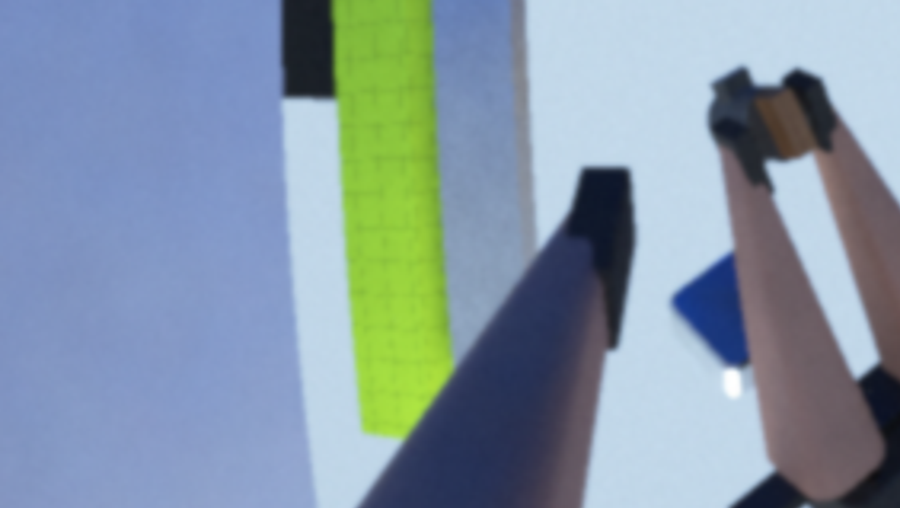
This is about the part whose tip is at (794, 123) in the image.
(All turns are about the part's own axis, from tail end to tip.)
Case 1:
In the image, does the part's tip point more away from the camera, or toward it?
Toward
